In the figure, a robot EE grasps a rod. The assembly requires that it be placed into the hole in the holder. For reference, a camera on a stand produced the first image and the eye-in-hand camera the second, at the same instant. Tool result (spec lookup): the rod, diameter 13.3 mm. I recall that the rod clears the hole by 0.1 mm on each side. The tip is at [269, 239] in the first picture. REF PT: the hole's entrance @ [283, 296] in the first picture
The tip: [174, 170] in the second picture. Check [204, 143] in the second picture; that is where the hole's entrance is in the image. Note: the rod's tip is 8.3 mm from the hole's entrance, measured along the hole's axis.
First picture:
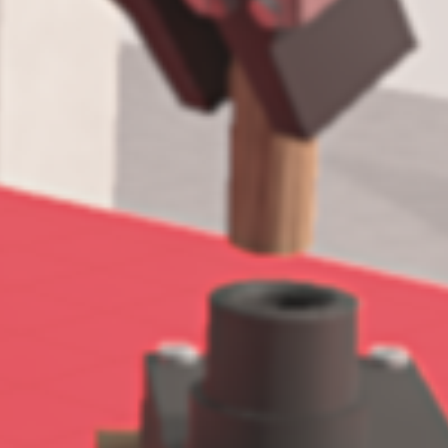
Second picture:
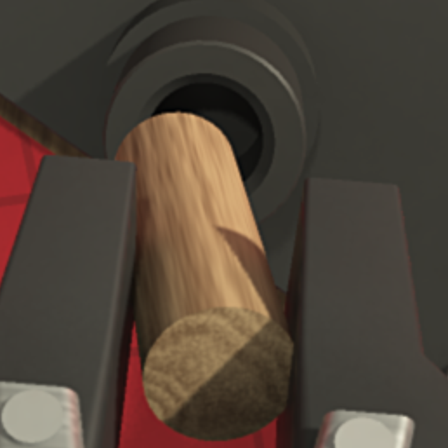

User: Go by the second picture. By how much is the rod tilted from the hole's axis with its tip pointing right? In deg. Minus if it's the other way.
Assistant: -9.3
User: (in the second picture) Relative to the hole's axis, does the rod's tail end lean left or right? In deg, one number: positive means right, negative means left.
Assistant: 9.3
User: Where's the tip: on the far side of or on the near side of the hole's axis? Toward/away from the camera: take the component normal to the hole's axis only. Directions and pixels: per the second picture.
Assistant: far side
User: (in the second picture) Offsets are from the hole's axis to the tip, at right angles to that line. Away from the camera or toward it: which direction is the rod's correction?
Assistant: Toward the camera.
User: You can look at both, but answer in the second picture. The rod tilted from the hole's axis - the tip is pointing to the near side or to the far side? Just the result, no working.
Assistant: near side
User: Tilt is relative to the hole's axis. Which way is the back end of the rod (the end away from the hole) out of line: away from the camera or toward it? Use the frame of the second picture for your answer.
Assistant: Away from the camera
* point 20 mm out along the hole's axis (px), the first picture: [290, 166]
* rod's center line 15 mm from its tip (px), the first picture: [273, 147]
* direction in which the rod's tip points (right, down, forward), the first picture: [-0.03, 0.93, 0.38]
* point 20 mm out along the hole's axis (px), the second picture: [197, 195]
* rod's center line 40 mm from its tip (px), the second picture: [217, 358]
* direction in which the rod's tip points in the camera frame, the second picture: [-0.12, -0.49, 0.86]
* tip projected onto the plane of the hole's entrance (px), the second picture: [178, 149]
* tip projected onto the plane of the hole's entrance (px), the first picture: [266, 292]
